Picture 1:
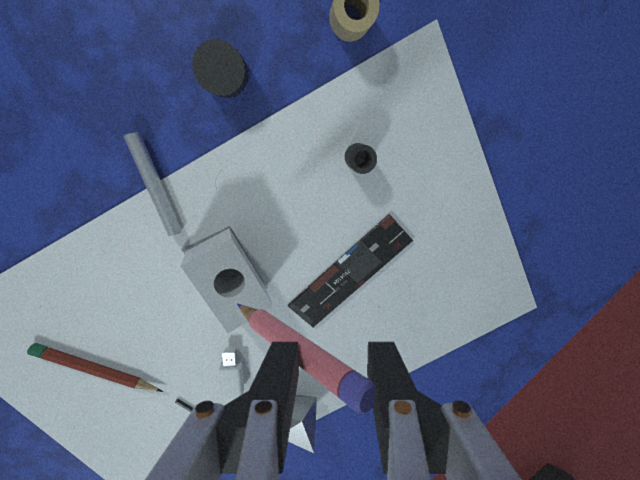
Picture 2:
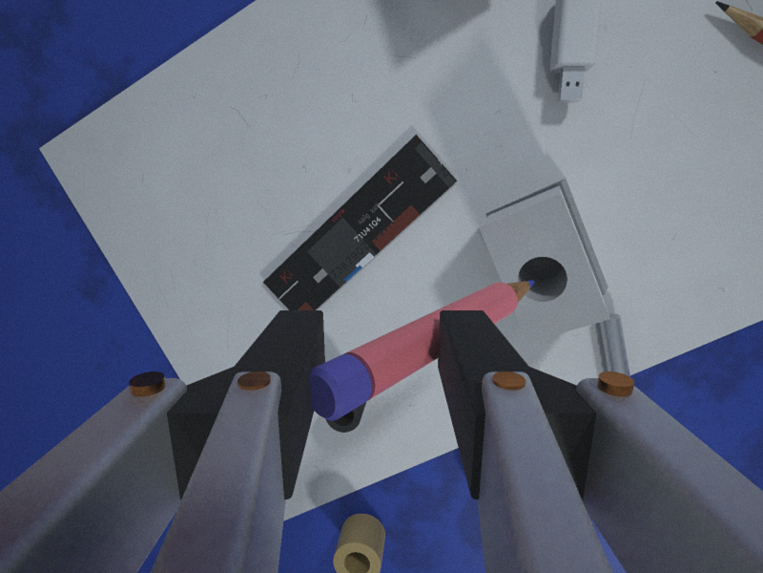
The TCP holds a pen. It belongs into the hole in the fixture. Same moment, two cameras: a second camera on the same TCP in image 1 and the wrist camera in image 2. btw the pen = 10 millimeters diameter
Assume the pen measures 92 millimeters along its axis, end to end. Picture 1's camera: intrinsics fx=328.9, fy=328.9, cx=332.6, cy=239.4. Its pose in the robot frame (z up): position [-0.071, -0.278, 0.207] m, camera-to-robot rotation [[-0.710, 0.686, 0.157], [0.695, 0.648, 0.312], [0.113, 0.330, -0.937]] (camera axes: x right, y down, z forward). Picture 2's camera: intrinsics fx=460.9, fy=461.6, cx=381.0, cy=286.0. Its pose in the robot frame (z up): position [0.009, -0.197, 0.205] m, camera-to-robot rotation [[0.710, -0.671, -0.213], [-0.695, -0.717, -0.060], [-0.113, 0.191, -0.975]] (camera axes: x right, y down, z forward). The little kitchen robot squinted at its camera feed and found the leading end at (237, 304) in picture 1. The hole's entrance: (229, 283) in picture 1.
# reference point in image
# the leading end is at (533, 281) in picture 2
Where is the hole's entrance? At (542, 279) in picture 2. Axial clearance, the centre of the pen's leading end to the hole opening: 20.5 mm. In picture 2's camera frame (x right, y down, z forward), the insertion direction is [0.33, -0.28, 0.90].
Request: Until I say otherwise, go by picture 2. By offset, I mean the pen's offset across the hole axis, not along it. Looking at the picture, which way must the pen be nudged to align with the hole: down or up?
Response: Down

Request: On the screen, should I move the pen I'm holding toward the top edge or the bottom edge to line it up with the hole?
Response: bottom
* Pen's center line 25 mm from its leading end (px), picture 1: (261, 321)
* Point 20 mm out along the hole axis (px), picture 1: (231, 296)
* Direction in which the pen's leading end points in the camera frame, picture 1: [-0.65, -0.17, 0.74]
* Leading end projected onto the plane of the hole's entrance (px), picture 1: (235, 290)
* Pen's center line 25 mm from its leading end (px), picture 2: (496, 301)

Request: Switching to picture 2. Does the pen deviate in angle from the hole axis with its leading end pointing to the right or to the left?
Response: Right
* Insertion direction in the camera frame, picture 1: [-0.33, -0.22, 0.92]
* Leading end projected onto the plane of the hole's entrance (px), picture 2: (535, 266)
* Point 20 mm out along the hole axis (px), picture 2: (541, 296)
